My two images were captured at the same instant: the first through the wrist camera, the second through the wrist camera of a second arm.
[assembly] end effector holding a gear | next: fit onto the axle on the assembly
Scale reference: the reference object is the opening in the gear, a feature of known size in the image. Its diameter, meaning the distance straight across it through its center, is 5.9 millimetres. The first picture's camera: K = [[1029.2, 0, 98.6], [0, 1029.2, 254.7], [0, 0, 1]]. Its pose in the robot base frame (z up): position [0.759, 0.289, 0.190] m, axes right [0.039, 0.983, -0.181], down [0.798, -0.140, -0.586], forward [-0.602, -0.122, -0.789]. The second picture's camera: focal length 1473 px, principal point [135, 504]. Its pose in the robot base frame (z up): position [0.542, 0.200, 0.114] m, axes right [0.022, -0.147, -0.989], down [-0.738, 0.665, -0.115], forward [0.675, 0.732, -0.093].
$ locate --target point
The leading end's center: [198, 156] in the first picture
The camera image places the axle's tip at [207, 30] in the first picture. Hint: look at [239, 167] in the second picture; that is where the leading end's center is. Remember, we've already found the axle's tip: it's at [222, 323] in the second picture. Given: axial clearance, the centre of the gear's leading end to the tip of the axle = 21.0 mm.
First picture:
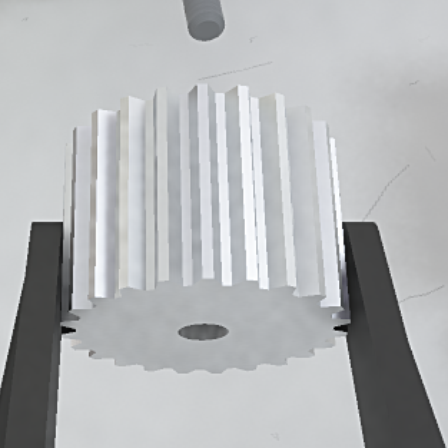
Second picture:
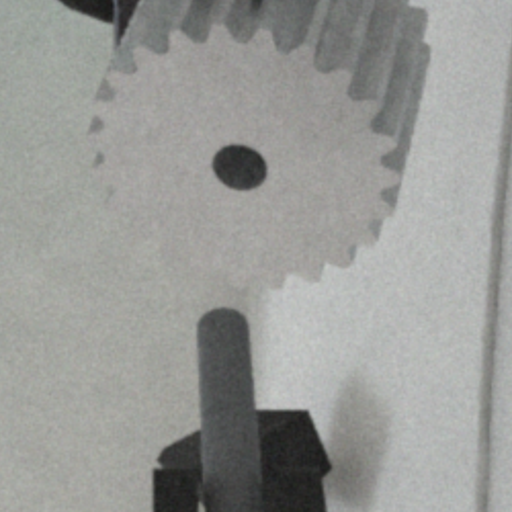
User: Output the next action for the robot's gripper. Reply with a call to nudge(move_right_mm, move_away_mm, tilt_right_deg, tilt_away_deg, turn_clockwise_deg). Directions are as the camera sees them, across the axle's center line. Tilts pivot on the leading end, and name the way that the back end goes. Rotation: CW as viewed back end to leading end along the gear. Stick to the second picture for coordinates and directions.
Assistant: nudge(-2.9, 3.5, -15, 4, 0)
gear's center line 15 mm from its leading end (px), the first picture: [201, 266]
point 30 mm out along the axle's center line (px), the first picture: [241, 194]
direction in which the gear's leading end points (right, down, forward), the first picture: [0.01, -0.92, 0.40]
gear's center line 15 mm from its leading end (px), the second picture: [268, 84]
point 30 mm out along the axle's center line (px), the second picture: [211, 152]
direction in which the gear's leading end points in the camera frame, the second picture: [-0.26, 0.75, -0.61]
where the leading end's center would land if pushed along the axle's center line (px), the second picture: [250, 291]
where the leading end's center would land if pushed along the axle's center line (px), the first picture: [178, 47]
